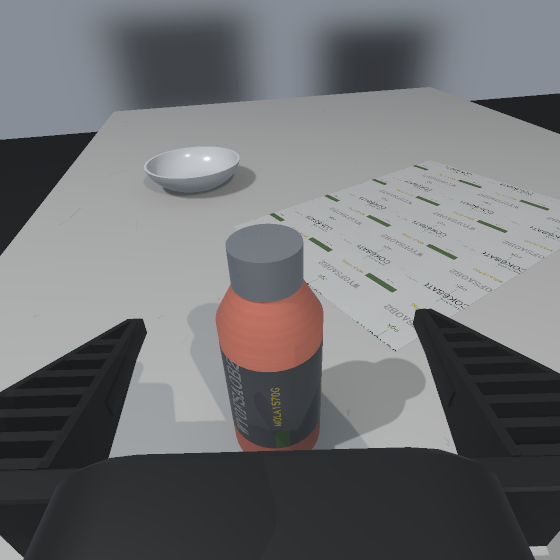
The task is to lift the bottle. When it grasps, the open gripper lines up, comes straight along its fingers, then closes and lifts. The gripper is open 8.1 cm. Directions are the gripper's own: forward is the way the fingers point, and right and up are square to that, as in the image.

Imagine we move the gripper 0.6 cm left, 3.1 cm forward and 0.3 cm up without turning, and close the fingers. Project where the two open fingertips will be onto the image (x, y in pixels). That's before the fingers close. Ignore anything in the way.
[151, 261] and [374, 252]

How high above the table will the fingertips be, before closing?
10.5 cm

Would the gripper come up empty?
No
